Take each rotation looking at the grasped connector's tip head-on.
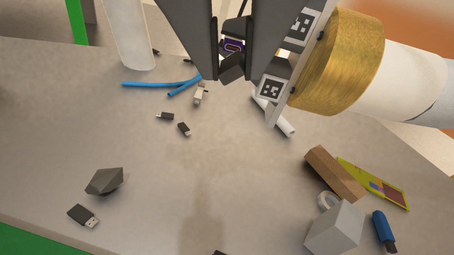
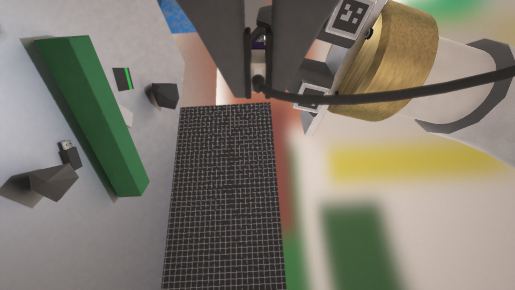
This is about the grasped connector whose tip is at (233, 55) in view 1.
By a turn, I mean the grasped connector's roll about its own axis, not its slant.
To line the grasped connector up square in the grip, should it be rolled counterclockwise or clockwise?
Counterclockwise
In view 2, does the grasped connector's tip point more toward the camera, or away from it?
Toward
